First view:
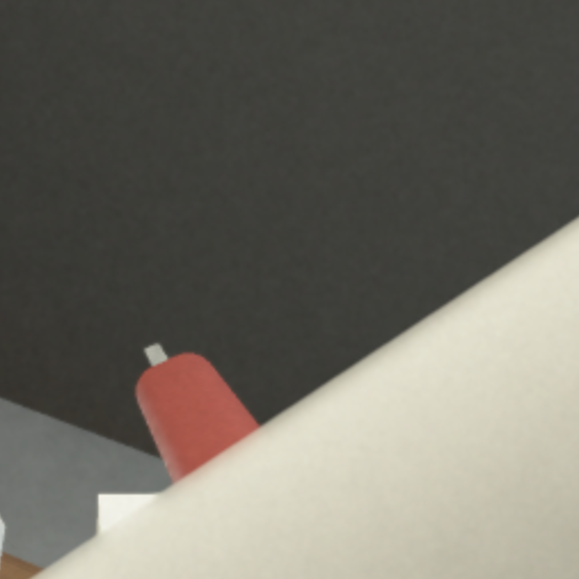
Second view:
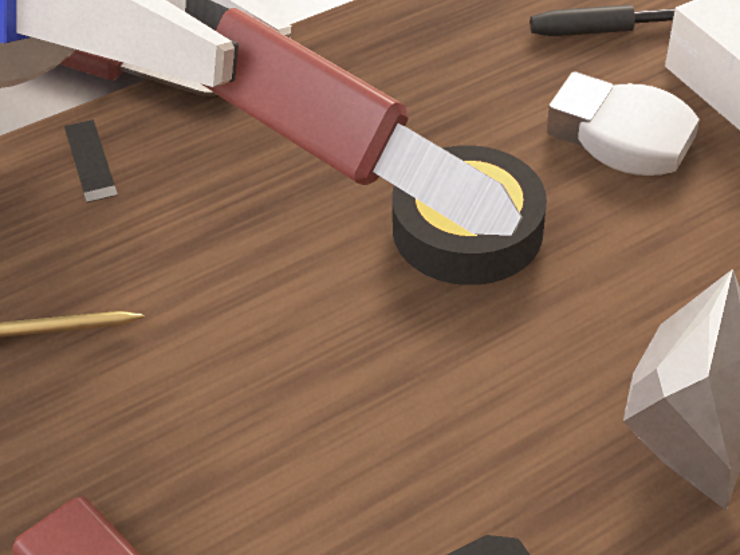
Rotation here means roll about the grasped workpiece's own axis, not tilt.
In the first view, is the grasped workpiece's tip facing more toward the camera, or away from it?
away
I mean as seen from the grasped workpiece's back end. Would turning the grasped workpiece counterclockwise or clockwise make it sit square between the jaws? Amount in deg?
clockwise, 25.4 degrees
